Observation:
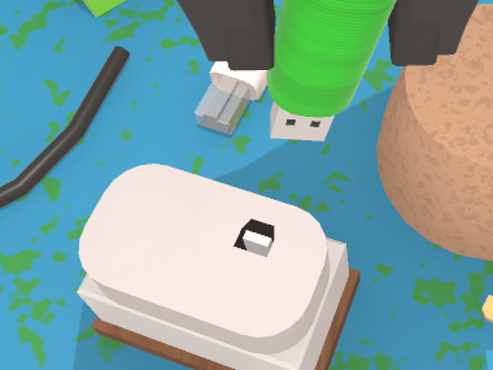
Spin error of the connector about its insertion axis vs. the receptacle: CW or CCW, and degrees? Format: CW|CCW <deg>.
CCW 21.6
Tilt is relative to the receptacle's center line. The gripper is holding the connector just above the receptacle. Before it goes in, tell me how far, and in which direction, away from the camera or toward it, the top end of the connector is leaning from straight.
7.3 degrees, toward the camera
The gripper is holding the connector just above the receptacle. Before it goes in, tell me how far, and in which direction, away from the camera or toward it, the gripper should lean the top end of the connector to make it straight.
7.3 degrees, away from the camera
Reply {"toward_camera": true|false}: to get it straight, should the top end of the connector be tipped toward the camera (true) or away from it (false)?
{"toward_camera": false}
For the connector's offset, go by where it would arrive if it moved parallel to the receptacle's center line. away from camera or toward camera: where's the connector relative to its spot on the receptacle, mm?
toward camera, 16.2 mm
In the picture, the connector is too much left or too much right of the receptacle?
Too much right
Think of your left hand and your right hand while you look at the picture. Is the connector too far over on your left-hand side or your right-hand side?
It's too far over on the right-hand side.
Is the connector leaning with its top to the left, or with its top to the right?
Top to the right
